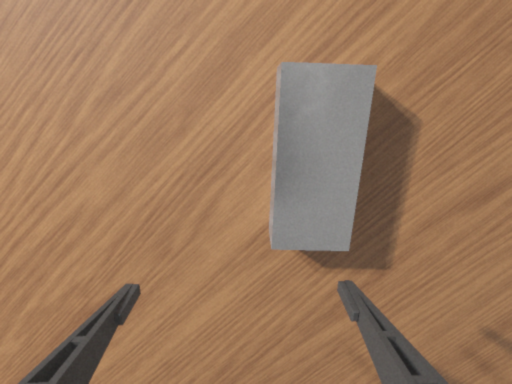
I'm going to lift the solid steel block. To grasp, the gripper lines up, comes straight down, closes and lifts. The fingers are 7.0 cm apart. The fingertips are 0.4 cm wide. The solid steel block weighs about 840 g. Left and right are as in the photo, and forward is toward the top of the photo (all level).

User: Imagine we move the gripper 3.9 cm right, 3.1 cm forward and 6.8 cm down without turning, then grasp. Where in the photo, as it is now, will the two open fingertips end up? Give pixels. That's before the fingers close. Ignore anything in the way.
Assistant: (250, 162) and (376, 161)

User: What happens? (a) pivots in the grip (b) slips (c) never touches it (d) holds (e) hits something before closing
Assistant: d
